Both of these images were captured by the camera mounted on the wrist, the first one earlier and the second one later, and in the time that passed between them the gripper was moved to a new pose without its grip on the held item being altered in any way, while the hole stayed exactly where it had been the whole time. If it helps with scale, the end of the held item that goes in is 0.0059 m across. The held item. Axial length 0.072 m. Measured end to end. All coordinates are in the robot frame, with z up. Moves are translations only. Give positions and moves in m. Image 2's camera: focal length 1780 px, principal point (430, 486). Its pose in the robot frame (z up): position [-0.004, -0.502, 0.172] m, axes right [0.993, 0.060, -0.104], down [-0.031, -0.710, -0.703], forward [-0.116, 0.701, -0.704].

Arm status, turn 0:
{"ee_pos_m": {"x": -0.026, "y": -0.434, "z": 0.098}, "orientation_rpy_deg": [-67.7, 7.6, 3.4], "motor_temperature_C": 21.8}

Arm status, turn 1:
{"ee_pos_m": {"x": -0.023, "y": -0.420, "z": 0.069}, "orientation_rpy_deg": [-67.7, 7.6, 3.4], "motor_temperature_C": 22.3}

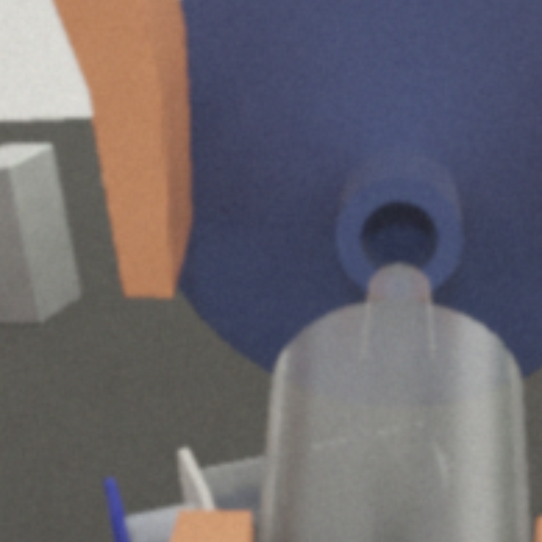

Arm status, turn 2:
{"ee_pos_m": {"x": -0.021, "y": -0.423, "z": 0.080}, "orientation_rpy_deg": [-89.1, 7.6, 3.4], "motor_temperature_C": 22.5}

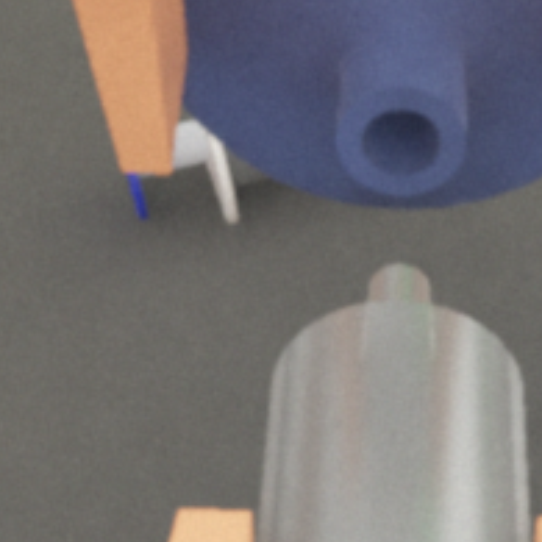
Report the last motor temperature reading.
22.5 C
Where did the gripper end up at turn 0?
{"x": -0.026, "y": -0.434, "z": 0.098}
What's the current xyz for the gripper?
{"x": -0.021, "y": -0.423, "z": 0.080}
